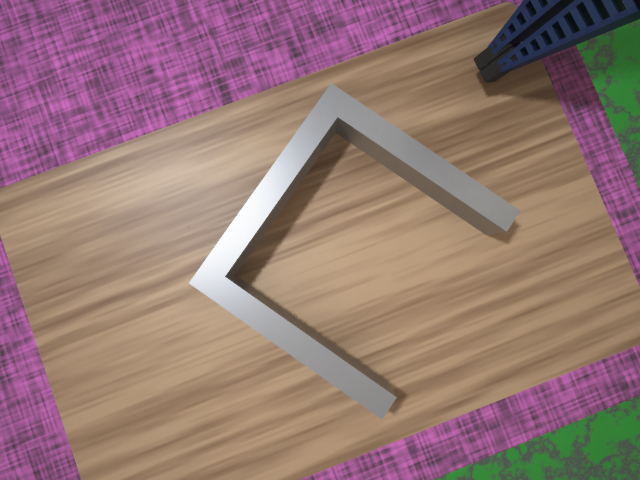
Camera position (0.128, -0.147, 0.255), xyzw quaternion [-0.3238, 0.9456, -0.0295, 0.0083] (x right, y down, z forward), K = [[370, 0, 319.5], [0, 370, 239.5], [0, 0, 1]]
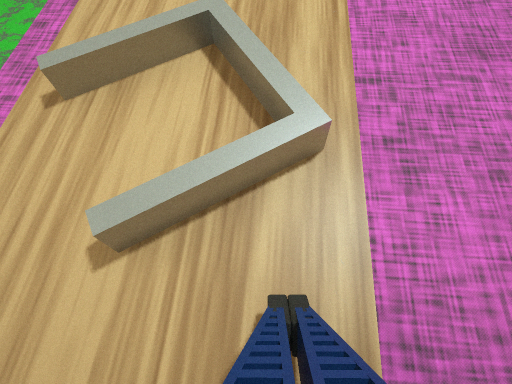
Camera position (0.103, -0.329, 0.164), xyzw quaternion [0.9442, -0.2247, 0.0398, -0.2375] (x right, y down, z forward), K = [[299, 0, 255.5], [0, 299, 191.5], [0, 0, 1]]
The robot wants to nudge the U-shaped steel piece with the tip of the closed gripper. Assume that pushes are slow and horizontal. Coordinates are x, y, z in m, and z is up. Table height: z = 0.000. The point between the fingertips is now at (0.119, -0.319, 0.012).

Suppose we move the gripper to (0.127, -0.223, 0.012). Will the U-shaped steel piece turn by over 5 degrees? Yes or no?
No

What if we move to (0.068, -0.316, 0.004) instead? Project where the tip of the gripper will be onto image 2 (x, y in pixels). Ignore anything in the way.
(188, 358)

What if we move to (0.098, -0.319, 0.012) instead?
(247, 331)

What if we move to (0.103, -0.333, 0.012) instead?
(271, 358)

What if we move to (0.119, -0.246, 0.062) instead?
(212, 134)
